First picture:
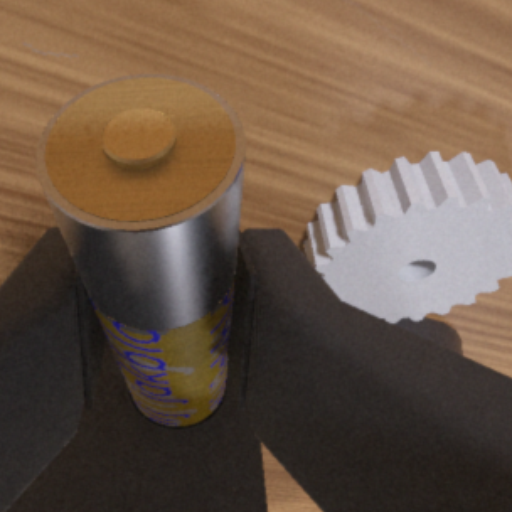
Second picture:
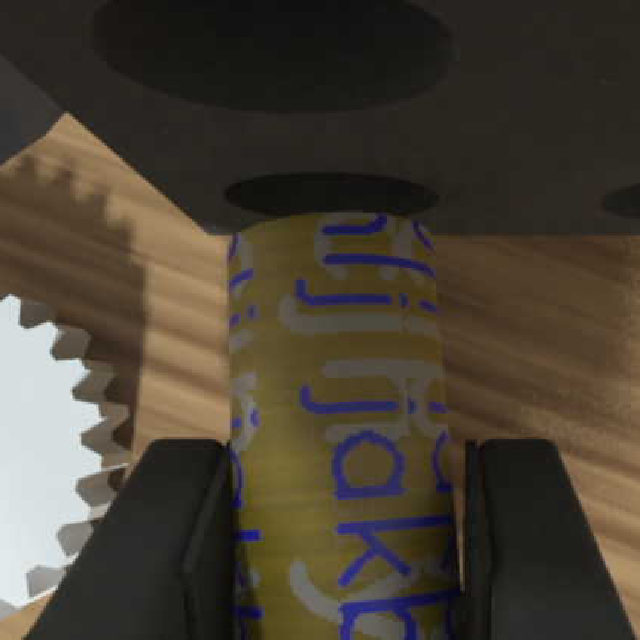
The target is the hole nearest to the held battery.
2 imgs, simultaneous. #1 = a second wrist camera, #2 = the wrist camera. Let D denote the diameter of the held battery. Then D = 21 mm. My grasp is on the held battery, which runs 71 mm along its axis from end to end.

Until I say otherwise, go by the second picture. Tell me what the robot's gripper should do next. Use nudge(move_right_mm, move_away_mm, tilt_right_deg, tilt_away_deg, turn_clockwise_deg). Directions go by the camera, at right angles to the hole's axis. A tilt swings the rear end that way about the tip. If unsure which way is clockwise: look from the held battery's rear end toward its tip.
nudge(0.1, 1.9, -4, 6, 0)
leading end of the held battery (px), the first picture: [177, 378]
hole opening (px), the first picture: [177, 380]
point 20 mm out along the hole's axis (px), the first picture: [179, 337]
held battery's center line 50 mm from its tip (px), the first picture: [157, 253]
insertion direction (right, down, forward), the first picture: [-0.01, 0.56, 0.83]
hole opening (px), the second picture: [332, 199]
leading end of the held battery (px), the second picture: [330, 241]
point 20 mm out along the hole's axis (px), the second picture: [328, 389]
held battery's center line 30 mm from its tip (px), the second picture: [346, 546]
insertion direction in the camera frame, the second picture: [0.00, -0.98, 0.19]
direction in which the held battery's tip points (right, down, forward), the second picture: [-0.08, -0.95, 0.30]
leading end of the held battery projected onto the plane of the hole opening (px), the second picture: [331, 195]
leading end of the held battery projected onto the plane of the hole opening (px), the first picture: [177, 388]

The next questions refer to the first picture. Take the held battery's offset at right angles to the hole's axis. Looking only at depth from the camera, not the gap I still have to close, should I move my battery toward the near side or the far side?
Toward the far side.
